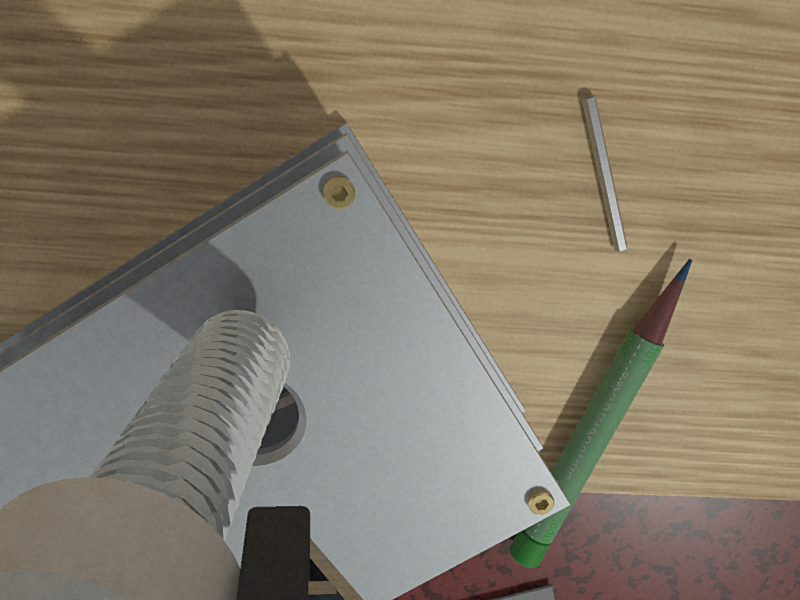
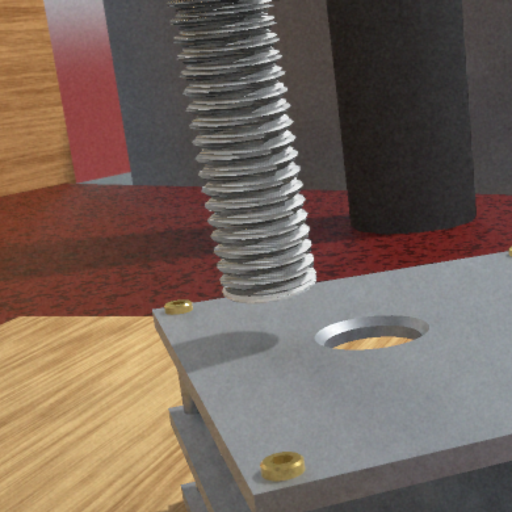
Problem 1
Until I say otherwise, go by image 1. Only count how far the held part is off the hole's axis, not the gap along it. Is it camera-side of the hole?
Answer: Yes.

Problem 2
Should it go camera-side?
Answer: No.

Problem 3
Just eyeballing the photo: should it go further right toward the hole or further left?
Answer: It should go further right.

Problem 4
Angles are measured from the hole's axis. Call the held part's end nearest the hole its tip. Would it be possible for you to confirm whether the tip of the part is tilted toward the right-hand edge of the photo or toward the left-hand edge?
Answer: It is tilted toward the right-hand edge.
